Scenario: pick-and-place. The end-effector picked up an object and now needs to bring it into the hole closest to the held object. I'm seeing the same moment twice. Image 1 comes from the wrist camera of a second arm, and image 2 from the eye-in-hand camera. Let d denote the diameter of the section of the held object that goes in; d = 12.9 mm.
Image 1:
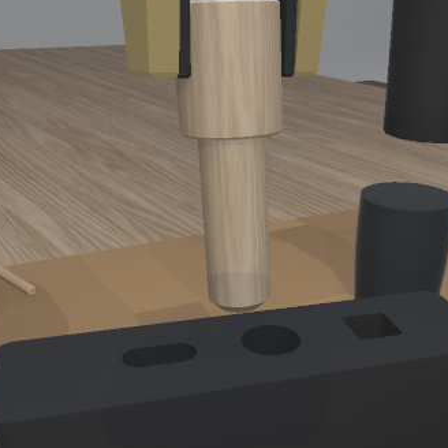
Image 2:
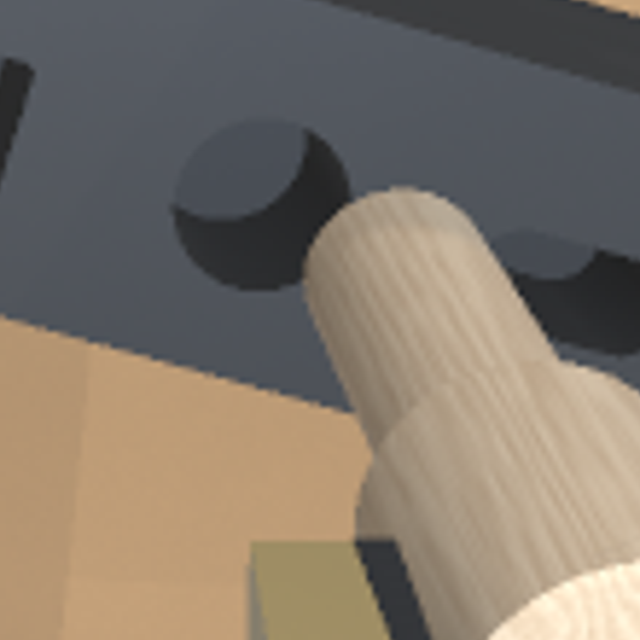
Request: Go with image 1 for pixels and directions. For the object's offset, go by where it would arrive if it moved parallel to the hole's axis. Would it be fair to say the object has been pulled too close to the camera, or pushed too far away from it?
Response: pulled

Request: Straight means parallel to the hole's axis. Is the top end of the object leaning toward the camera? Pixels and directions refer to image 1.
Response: No

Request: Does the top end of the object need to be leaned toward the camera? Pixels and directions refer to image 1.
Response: Yes
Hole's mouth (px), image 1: (270,339)
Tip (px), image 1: (239,304)
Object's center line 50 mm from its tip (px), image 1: (227,48)
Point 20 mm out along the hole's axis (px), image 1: (273,255)
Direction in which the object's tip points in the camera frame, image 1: [0.03, 0.93, 0.37]
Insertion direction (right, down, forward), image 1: [-0.03, 0.90, 0.44]
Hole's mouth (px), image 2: (262,205)
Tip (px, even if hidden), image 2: (389,264)
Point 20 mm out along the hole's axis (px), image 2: (312,292)
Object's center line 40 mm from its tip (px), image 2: (544,556)
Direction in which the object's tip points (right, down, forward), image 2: [-0.05, -0.28, 0.96]
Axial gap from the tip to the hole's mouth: 10.1 mm
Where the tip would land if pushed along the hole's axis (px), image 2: (360,221)
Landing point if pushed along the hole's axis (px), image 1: (239,345)
